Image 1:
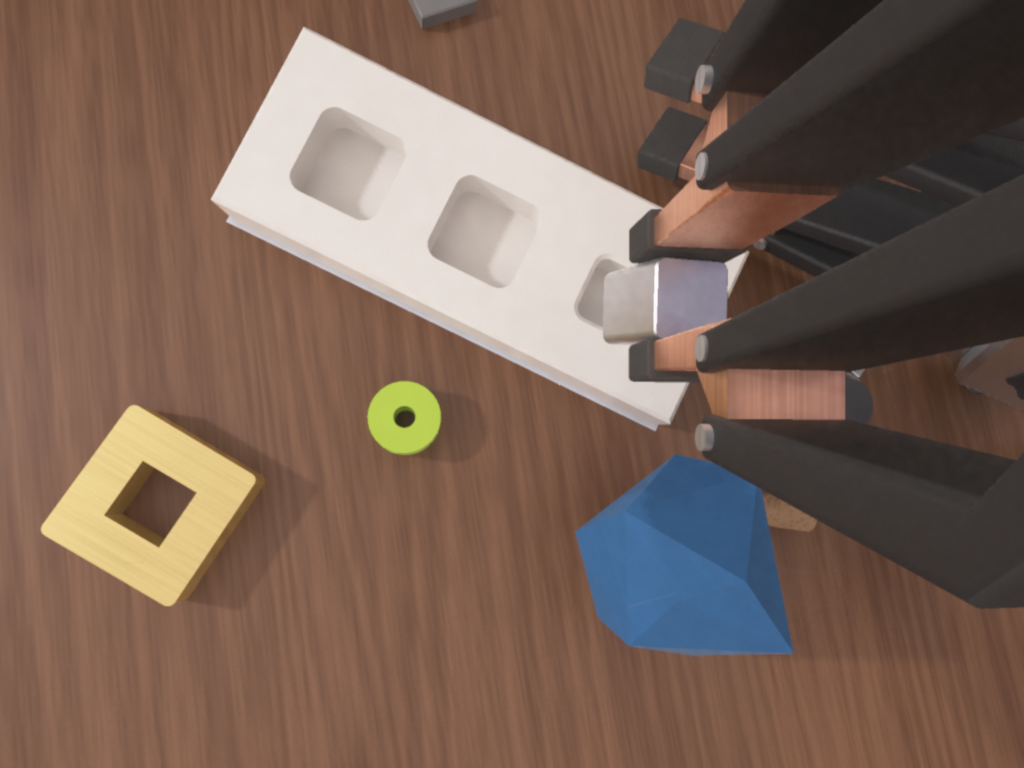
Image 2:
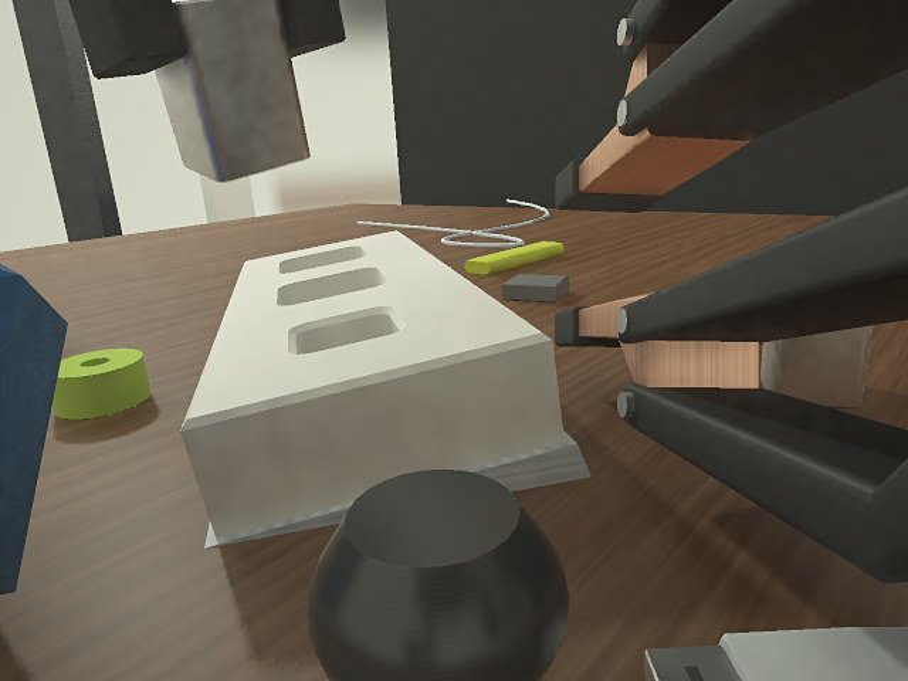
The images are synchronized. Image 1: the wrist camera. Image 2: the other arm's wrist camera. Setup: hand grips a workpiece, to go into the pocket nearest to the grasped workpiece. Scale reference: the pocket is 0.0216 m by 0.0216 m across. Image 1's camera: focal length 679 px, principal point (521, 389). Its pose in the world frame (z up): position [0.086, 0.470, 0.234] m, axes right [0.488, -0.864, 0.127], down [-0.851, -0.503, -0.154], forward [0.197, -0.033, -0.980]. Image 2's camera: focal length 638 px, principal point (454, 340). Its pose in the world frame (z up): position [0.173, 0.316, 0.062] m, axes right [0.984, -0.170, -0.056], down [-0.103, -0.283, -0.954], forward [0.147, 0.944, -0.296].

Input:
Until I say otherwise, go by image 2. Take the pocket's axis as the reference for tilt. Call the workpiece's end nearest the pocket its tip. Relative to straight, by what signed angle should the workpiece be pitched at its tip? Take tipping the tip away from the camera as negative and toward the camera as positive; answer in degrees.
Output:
+14°
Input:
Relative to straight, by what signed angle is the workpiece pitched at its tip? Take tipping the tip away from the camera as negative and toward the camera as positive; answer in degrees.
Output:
-14°
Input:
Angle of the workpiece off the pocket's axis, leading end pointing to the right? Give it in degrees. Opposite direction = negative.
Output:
-1
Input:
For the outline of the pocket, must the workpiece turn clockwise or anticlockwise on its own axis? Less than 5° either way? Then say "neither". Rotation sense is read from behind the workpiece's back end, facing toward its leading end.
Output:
clockwise
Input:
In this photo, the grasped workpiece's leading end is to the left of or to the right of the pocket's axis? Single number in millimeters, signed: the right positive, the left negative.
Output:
-11.0
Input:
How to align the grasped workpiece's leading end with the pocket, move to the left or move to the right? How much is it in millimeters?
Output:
right, 11.0 mm
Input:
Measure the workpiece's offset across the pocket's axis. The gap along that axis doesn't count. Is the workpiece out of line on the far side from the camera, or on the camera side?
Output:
On the camera side, 1.0 mm.
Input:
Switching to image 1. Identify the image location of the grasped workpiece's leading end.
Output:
(635, 309)
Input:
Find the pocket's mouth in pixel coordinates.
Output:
(618, 297)
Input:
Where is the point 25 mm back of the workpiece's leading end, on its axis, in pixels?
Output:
(684, 301)
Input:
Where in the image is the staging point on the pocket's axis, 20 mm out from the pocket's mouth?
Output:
(633, 284)
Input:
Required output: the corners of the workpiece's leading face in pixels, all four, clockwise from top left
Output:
(603, 271), (667, 276), (665, 346), (601, 344)
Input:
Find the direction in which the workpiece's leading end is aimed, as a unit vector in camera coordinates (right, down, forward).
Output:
[-0.31, -0.03, 0.95]
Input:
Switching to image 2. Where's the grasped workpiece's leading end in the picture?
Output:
(247, 162)
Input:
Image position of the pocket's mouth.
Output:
(344, 328)
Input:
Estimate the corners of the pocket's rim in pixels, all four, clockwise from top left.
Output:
(294, 326), (386, 306), (401, 329), (295, 354)
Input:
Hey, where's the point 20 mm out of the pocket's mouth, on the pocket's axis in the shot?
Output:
(323, 236)
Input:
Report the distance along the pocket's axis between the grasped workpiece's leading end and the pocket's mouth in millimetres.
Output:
36.9 mm
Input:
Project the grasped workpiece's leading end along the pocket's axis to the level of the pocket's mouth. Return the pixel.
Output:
(293, 341)
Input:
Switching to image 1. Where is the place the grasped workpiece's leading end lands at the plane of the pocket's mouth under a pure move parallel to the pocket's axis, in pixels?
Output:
(607, 329)
